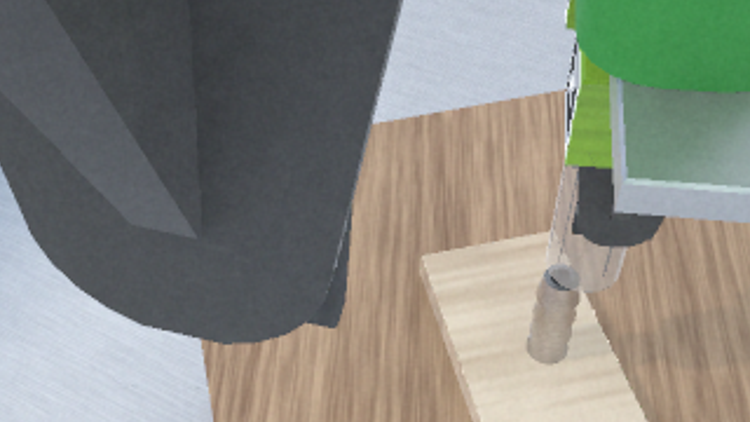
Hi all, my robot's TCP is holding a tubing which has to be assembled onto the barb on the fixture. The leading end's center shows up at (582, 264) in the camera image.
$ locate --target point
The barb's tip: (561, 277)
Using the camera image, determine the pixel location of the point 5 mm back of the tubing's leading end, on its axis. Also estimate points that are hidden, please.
(586, 248)

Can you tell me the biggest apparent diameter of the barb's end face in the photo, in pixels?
36 px

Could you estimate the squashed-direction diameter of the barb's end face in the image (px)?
27 px

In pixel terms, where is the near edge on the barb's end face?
(558, 290)

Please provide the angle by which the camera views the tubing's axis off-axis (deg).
41°

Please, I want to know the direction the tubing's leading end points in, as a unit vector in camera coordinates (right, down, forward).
[0.06, 0.66, 0.75]

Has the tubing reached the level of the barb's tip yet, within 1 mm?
no

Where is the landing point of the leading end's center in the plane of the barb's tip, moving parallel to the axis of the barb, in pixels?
(579, 276)

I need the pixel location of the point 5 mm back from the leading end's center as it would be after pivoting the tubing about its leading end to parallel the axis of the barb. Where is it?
(586, 248)
